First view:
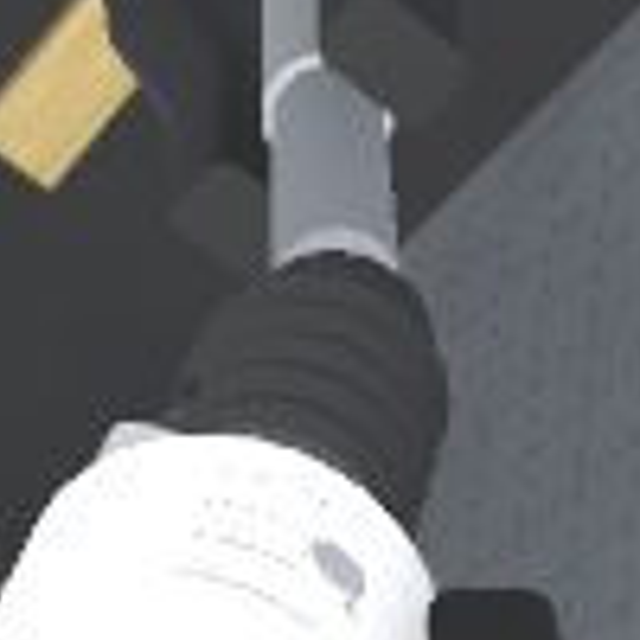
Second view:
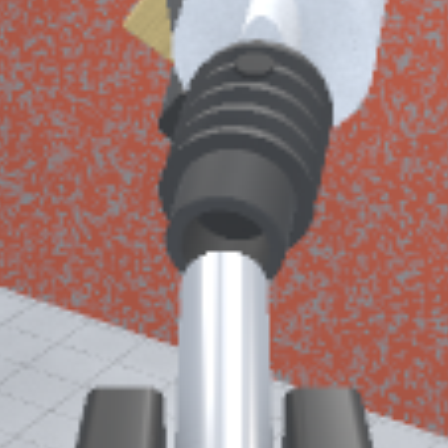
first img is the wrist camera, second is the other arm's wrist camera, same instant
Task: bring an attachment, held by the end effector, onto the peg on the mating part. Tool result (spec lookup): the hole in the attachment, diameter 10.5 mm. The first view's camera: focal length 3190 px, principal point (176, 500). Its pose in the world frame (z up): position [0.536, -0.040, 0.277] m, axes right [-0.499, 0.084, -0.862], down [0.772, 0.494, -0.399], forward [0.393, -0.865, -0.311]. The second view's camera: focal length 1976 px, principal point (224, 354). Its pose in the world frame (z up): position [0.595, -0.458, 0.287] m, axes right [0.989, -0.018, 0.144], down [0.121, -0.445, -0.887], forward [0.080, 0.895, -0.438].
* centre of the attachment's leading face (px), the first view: (340, 336)
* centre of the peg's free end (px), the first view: (337, 287)
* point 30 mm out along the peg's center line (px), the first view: (346, 456)
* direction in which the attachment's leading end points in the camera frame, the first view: [0.21, -0.47, 0.86]
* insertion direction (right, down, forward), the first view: [0.02, -0.44, 0.90]
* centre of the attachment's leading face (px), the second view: (224, 247)
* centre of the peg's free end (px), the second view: (224, 288)
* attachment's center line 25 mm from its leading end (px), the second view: (254, 128)
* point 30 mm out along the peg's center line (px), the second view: (224, 162)
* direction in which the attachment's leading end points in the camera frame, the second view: [-0.15, 0.64, -0.75]
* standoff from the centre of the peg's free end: 9.2 mm
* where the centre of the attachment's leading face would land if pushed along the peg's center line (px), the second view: (224, 288)
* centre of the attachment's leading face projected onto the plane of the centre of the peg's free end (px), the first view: (337, 288)

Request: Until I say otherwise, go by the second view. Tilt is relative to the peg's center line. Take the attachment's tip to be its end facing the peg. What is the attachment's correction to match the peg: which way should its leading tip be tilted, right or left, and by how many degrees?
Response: Right, 8.7 degrees

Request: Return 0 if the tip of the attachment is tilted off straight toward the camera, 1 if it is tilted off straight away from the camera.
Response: 1

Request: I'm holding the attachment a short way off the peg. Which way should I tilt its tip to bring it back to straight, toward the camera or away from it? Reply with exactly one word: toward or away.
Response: toward

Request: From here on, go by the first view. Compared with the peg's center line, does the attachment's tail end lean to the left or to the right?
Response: left

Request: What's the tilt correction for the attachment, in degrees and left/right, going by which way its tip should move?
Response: 10.9° left
